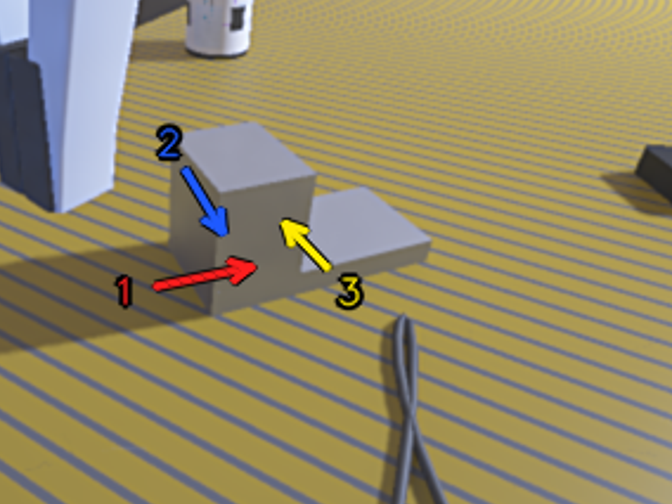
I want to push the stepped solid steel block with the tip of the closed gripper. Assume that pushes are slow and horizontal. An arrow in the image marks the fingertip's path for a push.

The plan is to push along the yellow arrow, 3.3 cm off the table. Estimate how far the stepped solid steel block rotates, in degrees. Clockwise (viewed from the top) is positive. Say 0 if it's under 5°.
0
